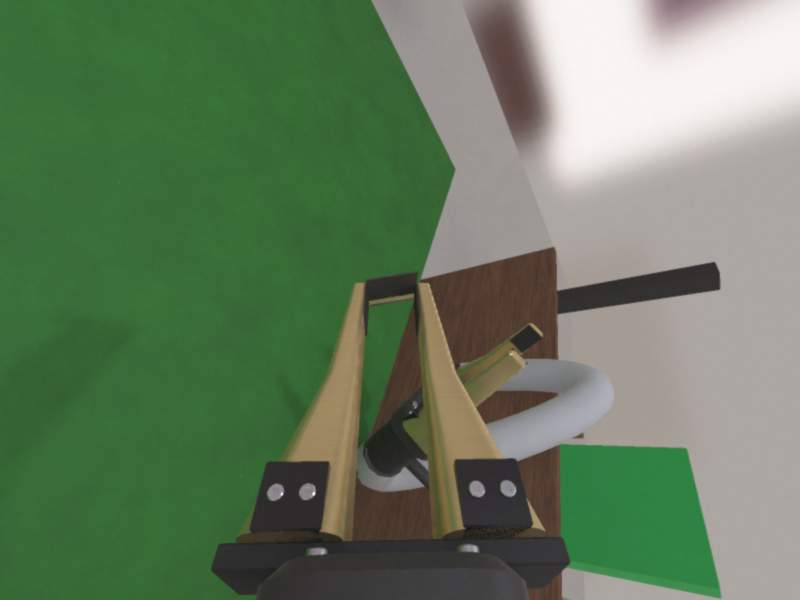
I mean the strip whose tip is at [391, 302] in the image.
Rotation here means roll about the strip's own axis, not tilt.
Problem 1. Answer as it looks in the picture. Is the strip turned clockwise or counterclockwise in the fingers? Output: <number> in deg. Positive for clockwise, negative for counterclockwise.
-9.8
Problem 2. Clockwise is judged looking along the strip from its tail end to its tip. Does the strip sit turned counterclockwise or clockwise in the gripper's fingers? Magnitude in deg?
Counterclockwise, 9.8 degrees
